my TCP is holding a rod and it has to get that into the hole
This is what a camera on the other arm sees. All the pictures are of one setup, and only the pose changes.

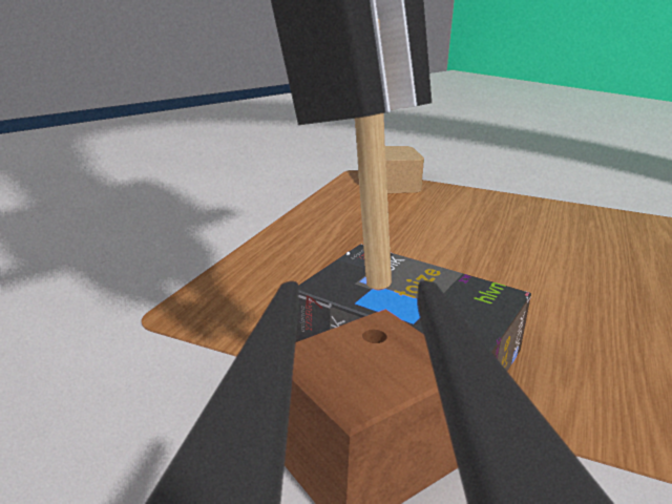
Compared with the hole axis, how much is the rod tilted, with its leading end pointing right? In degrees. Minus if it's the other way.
6.0

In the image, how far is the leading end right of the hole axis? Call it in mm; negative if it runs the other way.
0

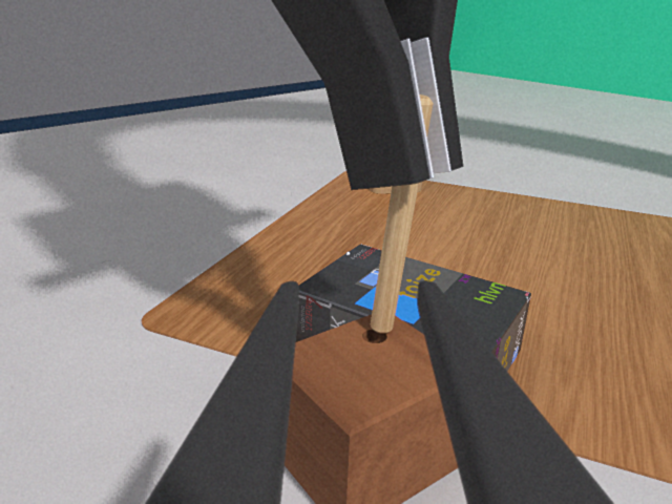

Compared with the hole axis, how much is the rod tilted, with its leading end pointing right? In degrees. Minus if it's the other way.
-4.6

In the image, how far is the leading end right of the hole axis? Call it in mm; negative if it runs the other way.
2

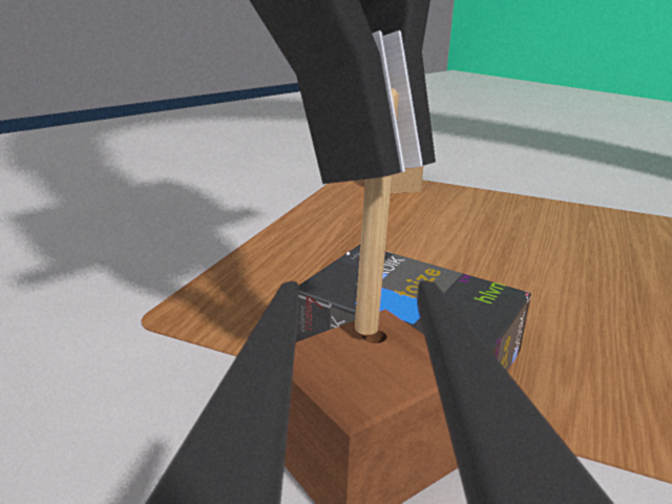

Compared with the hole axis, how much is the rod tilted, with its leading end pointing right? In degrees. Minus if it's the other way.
-1.1

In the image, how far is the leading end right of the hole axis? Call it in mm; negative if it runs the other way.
-3

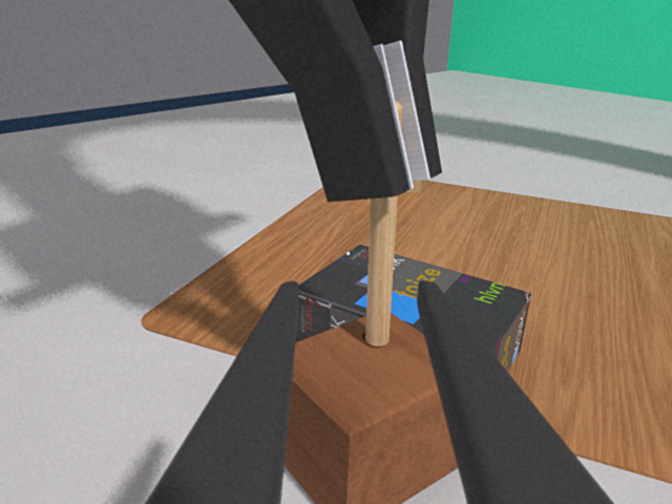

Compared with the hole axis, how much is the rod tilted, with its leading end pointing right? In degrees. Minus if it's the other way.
0.9

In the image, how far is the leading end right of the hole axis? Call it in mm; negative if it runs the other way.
1

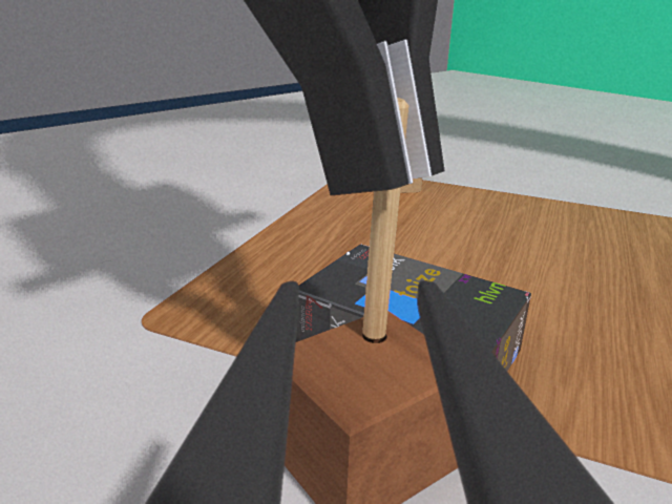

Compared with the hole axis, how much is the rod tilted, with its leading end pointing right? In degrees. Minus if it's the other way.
-1.2

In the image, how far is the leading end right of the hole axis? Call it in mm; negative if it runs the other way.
0

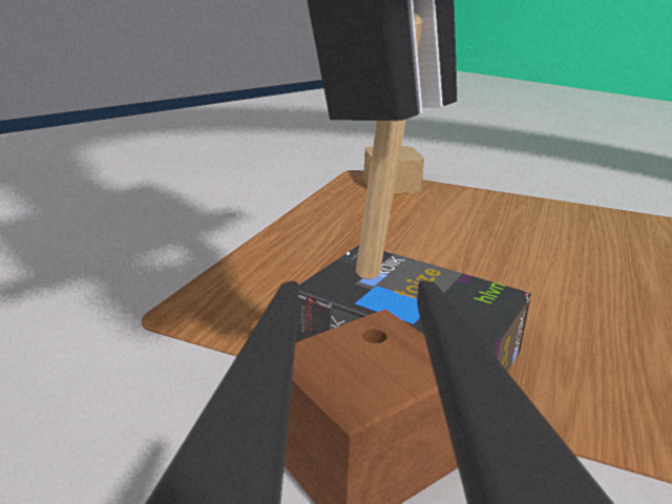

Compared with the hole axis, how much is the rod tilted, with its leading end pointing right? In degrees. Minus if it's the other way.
-4.6

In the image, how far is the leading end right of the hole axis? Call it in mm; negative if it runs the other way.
-3

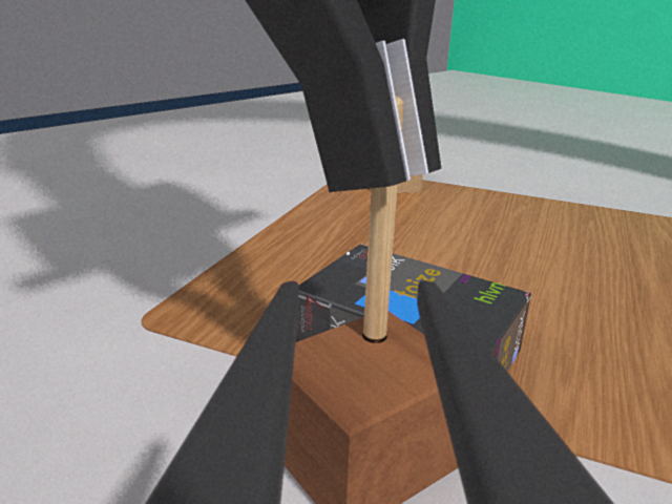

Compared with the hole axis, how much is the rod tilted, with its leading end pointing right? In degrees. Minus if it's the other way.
0.0

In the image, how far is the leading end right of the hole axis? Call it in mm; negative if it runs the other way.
0

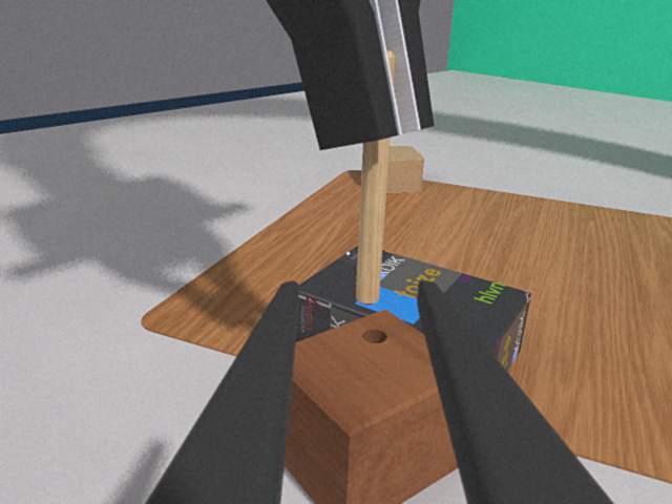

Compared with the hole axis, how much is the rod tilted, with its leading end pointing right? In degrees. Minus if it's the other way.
0.0

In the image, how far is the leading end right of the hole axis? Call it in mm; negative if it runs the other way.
-3
